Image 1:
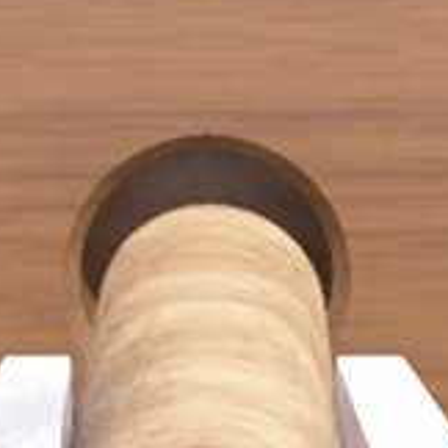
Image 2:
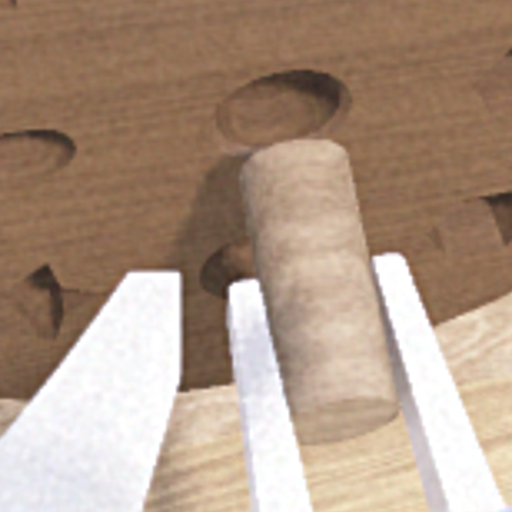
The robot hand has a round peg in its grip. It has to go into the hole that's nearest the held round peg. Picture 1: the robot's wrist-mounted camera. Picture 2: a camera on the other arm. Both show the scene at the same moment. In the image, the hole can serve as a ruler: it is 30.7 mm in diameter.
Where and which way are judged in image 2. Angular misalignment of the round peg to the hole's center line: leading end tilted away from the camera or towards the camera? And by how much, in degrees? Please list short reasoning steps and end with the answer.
If it were straight, the round peg would be seen about 58° from end-on
It's seen about 63° from end-on
Its rear end leans 63 - 58 = 5° away from the camera, so its leading end points towards the camera
So: towards, 5°
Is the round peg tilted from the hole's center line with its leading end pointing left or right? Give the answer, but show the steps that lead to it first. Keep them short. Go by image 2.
Leading end at [294, 167]
50 mm back along its center line: [333, 386]
If it were straight, that would be at [348, 375]
The difference has a component of 18.0 px left
At about 4.93 px/mm, that's 18.0 / 4.93 = 3.7 mm
Its rear end leans asin(3.7 / 50) = 4° that way, so its leading end points right
So: right
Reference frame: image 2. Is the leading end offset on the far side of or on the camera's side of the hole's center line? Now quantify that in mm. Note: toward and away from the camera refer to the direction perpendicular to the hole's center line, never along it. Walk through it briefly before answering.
Image 2: leading end at [294, 167], hole at [281, 116]
Image 1: leading end at [210, 314], hole at [206, 279]
Let g be the gap along the axis, d the offset away from image 2's camera, and s the offset to the right in image 2
s ≈ -0.1 mm
In image 2 it looks 11.9 mm out along the axis: 0.83 g + 0.56 d = 11.9
In image 1 it looks 3.8 mm out along the axis: 0.28 g + 0.96 d - 0.06 s = 3.8
Solving: g = 14.5 mm, d = -0.3 mm
So: camera's side, 0.3 mm
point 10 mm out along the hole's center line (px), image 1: [210, 304]
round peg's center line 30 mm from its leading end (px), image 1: [207, 439]
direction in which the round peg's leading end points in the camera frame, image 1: [0.06, -0.09, 0.99]
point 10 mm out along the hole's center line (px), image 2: [290, 151]
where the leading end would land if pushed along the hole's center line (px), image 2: [280, 115]
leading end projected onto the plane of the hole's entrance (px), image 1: [205, 277]
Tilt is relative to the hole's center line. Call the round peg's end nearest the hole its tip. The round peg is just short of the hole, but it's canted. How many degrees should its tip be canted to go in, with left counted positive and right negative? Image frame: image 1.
+4°
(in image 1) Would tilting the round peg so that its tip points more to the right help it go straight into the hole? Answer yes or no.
no
